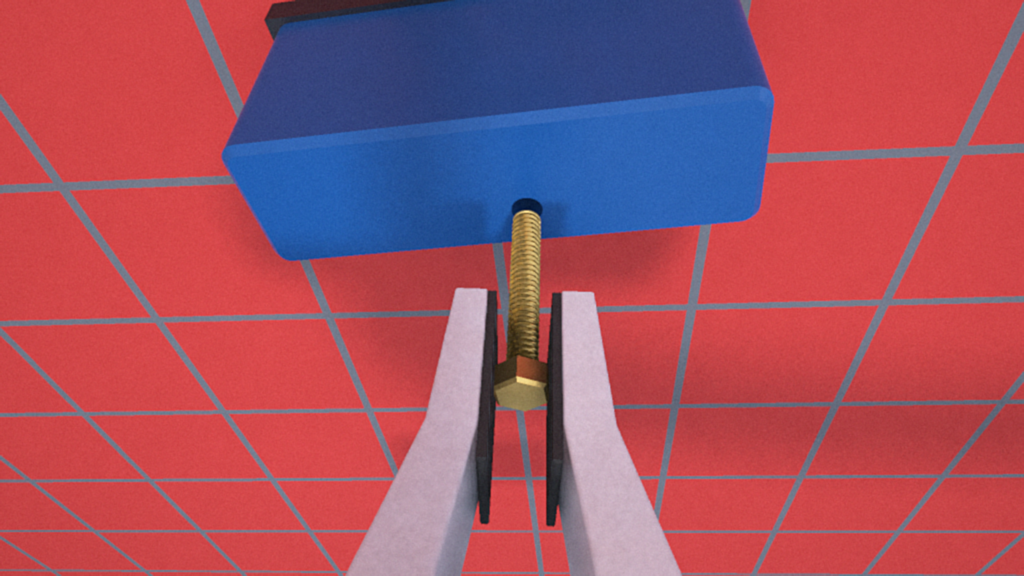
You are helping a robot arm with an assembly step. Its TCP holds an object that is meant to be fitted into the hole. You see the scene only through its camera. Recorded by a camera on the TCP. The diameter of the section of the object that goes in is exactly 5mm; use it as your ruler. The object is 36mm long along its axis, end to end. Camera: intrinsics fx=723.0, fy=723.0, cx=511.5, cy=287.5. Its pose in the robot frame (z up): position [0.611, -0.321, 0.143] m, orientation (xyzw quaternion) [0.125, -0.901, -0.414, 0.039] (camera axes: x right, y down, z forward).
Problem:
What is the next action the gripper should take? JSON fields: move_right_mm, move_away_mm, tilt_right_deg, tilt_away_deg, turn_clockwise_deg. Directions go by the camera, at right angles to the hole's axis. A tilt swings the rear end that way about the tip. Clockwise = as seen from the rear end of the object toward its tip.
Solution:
{"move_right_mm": 0.0, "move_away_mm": 0.3, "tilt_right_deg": 0, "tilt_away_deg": 0, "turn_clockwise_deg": 0}

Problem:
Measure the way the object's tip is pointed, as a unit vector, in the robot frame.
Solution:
[0.00, 0.00, -1.00]

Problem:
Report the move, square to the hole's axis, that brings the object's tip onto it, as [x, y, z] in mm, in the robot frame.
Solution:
[-0.1, 0.3, 0.0]

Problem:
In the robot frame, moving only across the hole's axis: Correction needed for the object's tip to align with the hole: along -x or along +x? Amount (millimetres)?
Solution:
-x, 0.1 mm

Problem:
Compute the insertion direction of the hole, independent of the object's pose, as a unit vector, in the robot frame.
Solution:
[0.00, 0.00, -1.00]

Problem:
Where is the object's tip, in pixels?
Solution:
[526, 219]

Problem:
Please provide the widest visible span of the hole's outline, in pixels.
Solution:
32 px

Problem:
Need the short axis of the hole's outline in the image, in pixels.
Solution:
23 px

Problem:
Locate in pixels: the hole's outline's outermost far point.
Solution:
[526, 221]

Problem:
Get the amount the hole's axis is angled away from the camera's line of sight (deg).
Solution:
43°

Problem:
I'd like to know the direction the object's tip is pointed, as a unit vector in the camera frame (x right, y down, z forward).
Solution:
[0.03, -0.76, 0.65]

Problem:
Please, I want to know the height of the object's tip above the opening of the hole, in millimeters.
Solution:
2.9 mm

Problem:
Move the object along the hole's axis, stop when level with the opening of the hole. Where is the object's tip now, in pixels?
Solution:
[527, 208]

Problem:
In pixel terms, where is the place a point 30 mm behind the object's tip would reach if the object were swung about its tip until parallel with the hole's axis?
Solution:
[522, 360]
